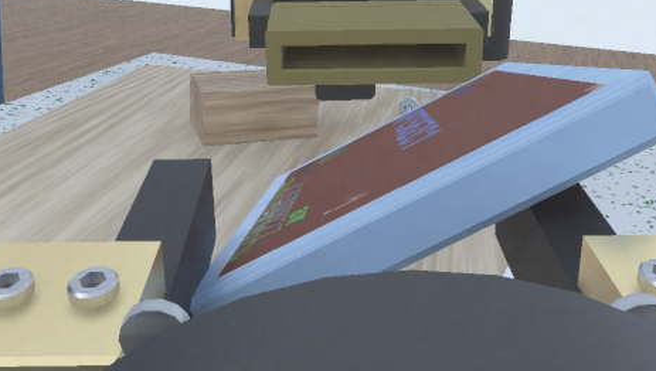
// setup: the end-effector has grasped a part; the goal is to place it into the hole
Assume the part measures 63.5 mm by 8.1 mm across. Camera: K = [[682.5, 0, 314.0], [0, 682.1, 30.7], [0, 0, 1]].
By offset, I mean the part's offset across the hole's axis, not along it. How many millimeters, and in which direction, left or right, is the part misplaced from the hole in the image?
1.0 mm, right
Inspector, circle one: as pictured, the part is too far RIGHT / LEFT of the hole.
Right
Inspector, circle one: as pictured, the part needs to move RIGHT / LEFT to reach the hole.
Left
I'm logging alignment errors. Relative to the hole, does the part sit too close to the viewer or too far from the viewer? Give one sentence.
It sits too close to the viewer.
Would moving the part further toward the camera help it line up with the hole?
No
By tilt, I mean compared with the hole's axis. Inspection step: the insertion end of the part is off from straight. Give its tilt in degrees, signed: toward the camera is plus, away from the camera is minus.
-19°
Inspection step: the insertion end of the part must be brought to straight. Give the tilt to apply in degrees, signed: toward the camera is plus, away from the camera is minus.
19°
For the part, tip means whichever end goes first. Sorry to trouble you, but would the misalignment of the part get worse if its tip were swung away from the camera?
Yes
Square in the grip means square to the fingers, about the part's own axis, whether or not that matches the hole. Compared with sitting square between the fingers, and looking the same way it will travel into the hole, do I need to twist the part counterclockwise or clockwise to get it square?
clockwise
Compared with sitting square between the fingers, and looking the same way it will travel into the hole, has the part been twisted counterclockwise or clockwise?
counterclockwise
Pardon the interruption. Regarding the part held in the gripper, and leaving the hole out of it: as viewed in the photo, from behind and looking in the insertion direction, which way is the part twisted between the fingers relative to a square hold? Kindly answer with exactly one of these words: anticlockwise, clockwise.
anticlockwise
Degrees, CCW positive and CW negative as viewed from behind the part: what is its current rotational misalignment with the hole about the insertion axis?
27°
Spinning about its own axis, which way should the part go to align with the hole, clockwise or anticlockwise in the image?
It should go clockwise.
